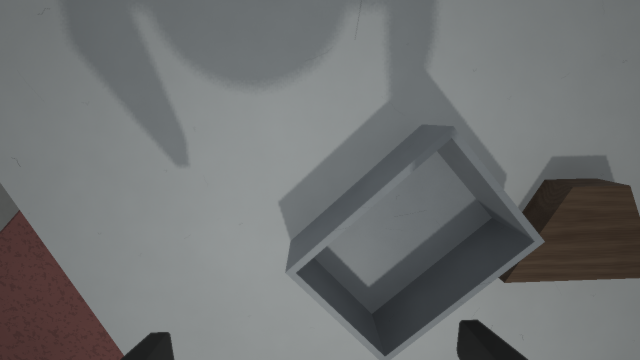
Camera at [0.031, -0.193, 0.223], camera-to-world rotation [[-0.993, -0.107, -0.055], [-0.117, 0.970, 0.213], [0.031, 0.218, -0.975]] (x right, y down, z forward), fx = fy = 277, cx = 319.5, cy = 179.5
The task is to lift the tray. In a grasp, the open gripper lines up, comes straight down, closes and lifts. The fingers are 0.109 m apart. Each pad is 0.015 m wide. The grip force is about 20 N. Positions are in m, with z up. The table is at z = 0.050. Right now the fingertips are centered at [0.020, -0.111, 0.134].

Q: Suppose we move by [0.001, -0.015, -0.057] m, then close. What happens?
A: It's held firmly, and lifts cleanly.

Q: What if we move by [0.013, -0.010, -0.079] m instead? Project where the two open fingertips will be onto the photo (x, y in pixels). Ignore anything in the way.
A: [212, 234] and [380, 229]

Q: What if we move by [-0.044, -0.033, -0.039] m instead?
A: [300, 235] and [515, 228]

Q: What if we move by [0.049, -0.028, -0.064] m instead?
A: [139, 209] and [330, 203]

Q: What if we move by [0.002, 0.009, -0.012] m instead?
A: [181, 343] and [434, 333]

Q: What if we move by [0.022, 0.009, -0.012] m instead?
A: [132, 340] and [390, 330]

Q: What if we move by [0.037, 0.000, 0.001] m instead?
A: [66, 342] and [363, 330]

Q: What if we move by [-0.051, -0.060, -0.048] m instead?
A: [320, 180] and [529, 174]

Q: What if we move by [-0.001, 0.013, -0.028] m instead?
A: [203, 324] and [425, 315]
